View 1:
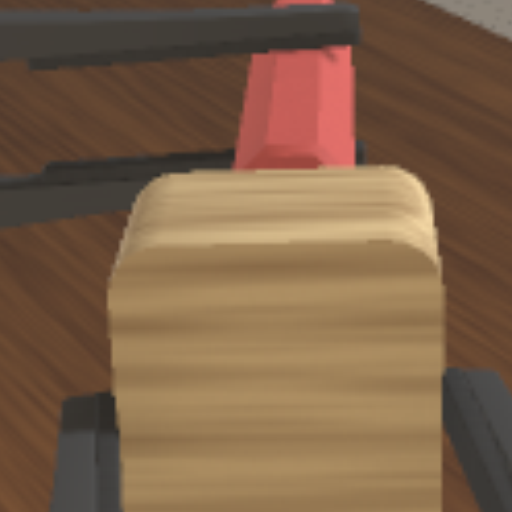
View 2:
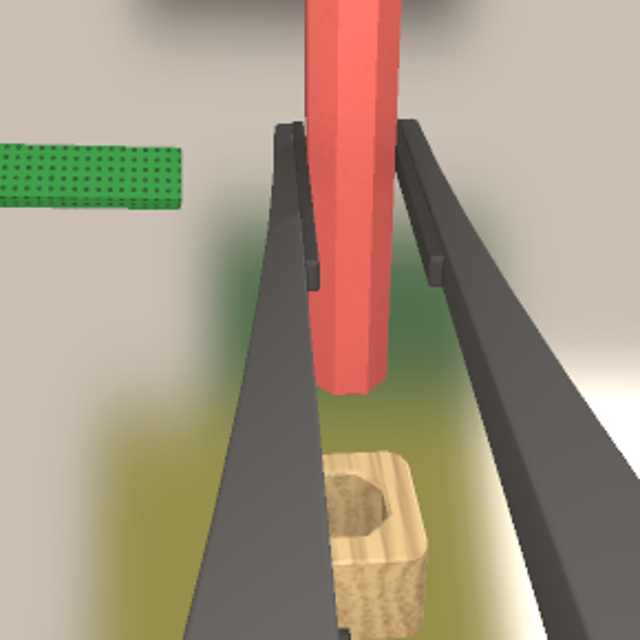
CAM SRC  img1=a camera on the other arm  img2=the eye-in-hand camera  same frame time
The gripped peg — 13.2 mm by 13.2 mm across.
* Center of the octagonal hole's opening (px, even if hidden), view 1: (286, 309)
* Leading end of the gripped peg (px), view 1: (293, 205)
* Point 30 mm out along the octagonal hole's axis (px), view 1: (293, 206)
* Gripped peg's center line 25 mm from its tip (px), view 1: (297, 137)
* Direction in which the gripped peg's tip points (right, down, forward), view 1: [-0.13, 0.43, -0.89]
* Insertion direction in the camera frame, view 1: [-0.13, 0.42, -0.90]
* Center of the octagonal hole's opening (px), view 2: (344, 502)
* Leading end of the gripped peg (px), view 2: (345, 373)
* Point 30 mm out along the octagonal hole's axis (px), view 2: (345, 373)
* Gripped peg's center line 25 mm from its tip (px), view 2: (347, 250)
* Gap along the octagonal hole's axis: 30 mm
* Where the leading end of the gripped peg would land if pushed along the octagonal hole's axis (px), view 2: (344, 502)
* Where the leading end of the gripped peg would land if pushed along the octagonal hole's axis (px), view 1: (285, 309)
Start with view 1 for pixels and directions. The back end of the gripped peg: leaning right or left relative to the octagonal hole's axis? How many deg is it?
0 degrees
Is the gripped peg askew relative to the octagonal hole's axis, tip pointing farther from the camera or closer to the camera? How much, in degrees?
0 degrees
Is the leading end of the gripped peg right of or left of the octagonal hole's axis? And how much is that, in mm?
0 mm
